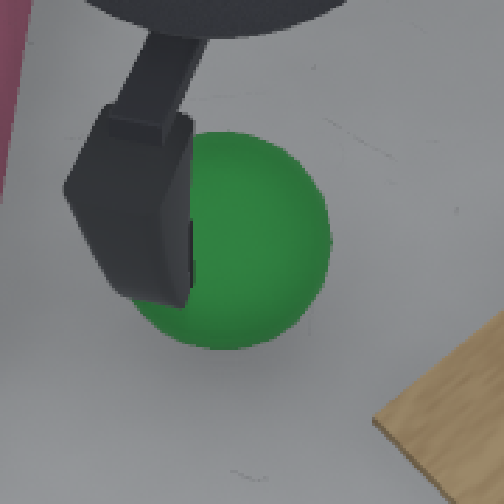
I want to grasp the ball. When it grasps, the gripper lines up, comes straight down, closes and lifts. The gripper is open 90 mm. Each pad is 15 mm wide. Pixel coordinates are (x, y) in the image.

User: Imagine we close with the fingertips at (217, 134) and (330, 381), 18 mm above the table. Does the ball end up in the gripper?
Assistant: Yes.
